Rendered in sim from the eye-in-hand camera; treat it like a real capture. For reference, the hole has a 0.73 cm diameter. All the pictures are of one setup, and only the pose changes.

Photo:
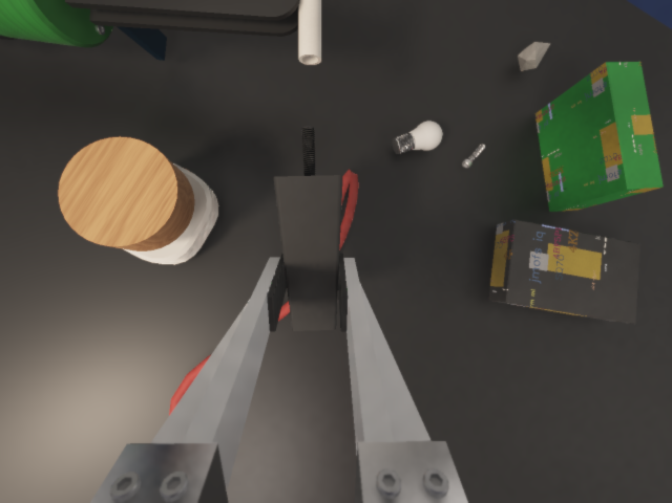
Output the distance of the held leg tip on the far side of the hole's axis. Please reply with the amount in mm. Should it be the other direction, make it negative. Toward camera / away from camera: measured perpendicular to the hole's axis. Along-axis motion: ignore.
1
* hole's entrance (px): (310, 59)
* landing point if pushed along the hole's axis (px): (308, 60)
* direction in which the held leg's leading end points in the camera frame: [-0.03, -0.99, -0.12]
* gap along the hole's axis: 29 mm

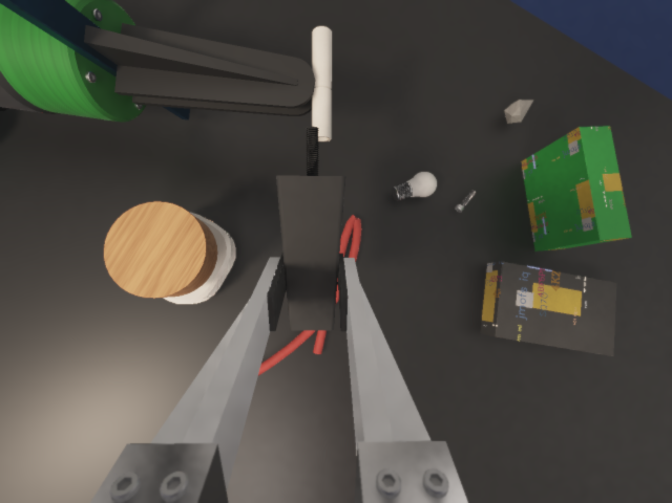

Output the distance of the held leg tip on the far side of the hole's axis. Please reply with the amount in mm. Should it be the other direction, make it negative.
-21
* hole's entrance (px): (321, 138)
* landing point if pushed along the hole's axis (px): (312, 126)
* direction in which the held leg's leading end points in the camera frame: [0.01, -0.99, -0.12]
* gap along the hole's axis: 1 mm

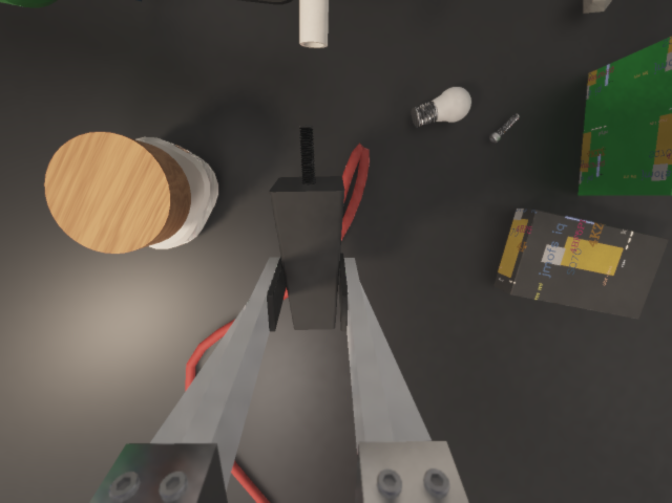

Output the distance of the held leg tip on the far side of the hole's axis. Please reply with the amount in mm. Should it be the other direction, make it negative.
3
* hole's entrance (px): (313, 44)
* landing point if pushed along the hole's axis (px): (306, 46)
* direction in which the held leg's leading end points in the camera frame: [-0.01, -0.91, -0.41]
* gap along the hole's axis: 27 mm

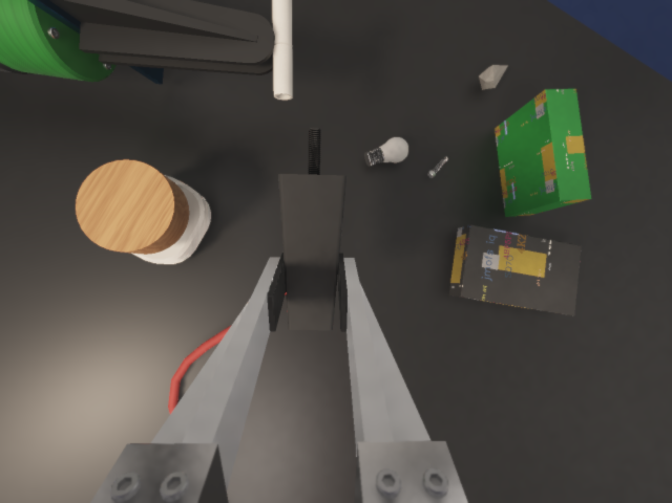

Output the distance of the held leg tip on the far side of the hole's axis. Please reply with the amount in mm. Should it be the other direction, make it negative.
-27
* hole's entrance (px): (283, 96)
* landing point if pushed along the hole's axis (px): (314, 77)
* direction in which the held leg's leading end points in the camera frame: [0.02, -1.00, -0.08]
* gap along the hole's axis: 23 mm

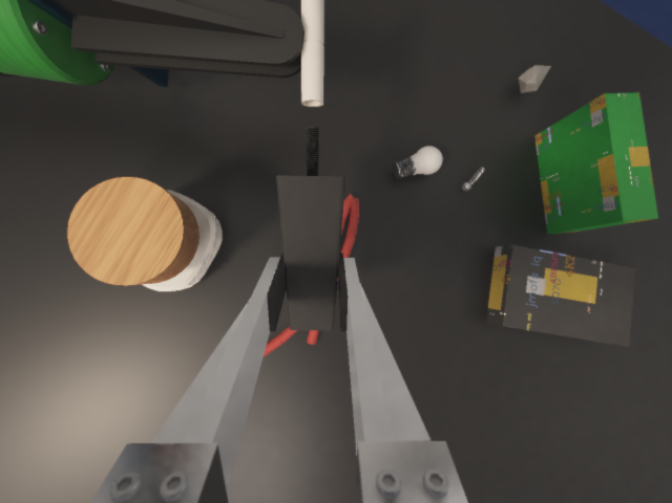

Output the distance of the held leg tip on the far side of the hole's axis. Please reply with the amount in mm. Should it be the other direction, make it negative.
0
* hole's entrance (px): (312, 103)
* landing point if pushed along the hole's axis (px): (312, 103)
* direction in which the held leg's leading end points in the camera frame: [0.01, -0.99, -0.13]
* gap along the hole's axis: 11 mm

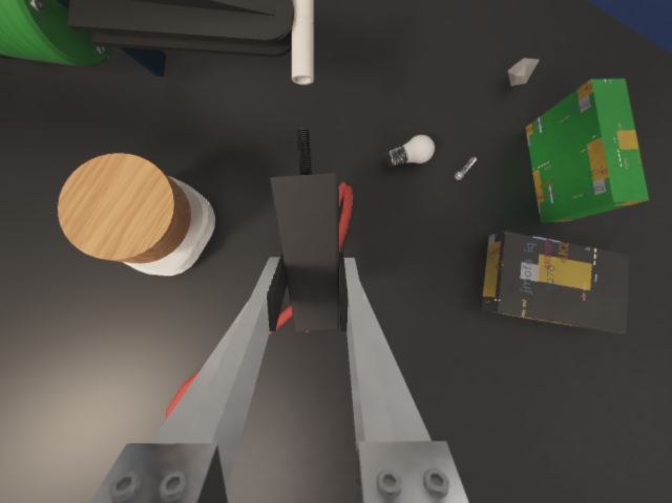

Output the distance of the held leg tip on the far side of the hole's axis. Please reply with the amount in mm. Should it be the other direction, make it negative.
-1
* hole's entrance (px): (302, 79)
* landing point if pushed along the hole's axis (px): (302, 78)
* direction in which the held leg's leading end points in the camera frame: [-0.07, -0.99, -0.09]
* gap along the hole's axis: 22 mm

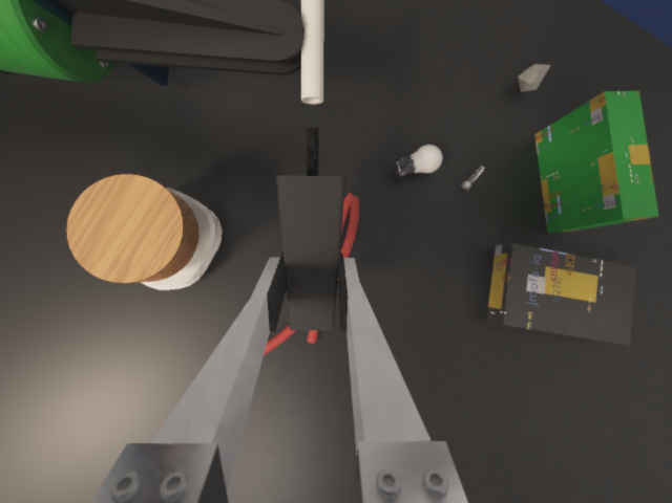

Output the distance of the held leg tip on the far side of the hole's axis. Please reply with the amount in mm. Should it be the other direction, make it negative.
0
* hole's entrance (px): (312, 100)
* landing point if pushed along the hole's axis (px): (312, 100)
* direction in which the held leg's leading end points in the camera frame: [0.01, -0.99, -0.12]
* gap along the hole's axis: 12 mm

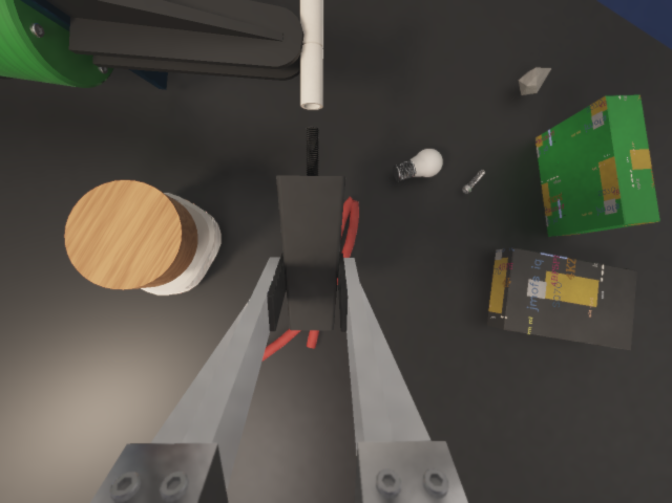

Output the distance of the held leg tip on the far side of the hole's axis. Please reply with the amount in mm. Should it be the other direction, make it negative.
1
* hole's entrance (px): (311, 106)
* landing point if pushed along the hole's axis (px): (312, 107)
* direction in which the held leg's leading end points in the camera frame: [0.01, -0.99, -0.12]
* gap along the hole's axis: 9 mm
